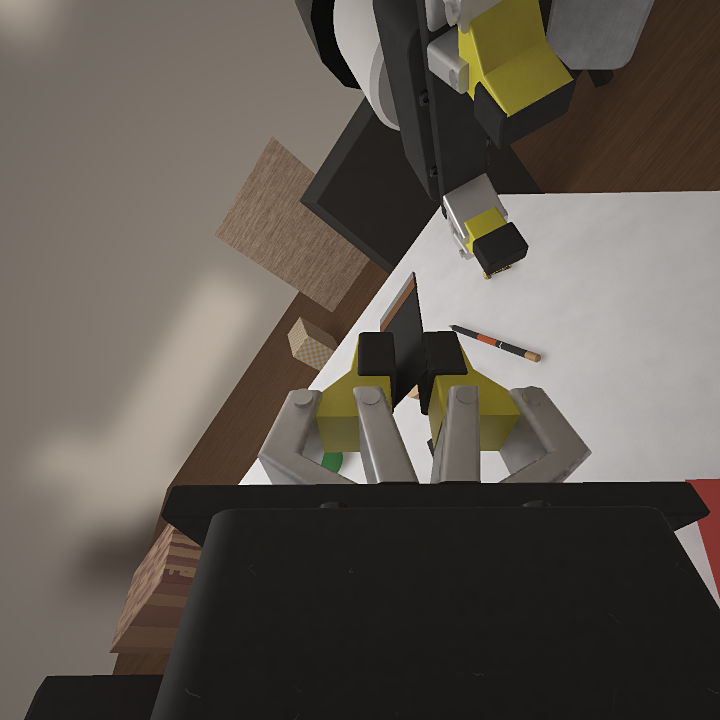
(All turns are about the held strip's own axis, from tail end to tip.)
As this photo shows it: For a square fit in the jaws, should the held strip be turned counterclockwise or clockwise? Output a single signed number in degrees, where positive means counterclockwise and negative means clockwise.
27
